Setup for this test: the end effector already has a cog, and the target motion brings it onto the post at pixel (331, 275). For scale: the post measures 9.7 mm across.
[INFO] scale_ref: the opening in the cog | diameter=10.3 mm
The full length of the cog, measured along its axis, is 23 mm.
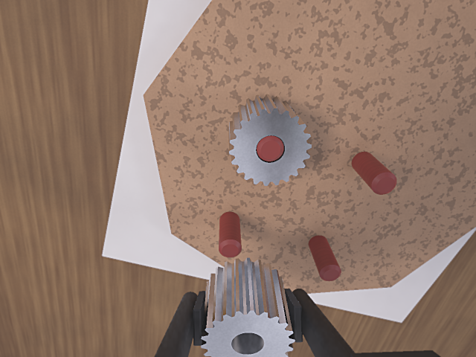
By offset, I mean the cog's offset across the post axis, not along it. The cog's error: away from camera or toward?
Toward the camera.
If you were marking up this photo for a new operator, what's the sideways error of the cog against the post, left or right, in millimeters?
Left, 35 mm
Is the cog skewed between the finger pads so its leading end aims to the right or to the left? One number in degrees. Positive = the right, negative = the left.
1
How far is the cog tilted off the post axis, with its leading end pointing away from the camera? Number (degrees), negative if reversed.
1
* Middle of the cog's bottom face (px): x=245, y=288
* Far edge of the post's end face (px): x=332, y=281
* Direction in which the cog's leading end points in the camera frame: [-0.02, -0.44, 0.90]
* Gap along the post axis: 15 mm
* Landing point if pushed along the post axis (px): x=243, y=261
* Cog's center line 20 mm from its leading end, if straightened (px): x=248, y=335
